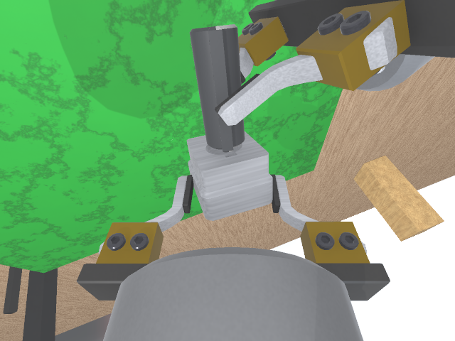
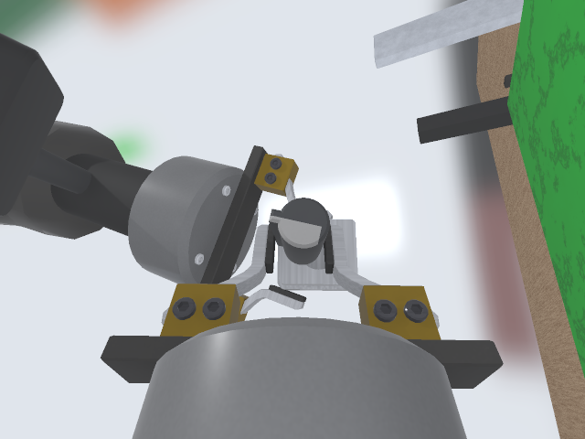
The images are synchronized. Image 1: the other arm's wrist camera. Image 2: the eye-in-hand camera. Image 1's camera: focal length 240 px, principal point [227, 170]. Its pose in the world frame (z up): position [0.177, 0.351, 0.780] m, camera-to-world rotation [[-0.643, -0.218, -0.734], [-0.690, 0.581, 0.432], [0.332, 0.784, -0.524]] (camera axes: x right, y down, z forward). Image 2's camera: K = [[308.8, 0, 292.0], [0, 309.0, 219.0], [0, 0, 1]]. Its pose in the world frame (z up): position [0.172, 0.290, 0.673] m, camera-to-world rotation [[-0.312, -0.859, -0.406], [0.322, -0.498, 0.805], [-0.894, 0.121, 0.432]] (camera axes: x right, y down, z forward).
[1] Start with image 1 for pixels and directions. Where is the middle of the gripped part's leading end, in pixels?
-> [225, 142]

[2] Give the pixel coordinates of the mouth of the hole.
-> [223, 146]

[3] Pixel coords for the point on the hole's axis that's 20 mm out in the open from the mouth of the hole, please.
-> [218, 97]

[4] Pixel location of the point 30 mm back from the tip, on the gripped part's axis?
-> [216, 56]

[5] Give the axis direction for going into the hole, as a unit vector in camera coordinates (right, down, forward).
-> [0.10, 0.85, 0.52]

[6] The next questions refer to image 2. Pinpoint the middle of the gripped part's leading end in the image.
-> [302, 246]

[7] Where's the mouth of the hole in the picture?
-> [318, 250]

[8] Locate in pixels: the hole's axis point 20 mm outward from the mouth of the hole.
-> [321, 240]

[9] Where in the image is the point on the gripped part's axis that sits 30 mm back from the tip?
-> [303, 228]

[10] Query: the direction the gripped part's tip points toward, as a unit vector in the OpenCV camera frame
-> [0.02, 0.27, 0.96]

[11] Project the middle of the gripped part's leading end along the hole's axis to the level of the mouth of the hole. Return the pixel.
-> [302, 248]

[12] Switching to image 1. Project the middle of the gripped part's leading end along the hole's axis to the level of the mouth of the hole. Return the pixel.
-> [227, 152]

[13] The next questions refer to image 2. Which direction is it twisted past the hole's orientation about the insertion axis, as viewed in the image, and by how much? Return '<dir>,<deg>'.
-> clockwise,12.7

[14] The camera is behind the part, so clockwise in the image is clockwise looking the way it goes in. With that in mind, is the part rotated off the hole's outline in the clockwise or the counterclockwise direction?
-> It's rotated off in the clockwise direction.

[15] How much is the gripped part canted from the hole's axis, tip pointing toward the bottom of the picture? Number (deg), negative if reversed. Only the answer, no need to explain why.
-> 0.0

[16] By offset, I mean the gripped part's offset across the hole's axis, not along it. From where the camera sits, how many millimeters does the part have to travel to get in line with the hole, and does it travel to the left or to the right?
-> 6 mm, to the right

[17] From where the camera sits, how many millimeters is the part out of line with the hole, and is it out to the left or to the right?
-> 6 mm, to the left

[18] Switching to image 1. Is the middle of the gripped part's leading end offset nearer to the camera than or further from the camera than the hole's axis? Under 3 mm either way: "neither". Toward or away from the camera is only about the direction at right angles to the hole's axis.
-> nearer

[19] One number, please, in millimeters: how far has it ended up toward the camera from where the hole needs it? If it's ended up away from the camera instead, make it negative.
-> +6 mm
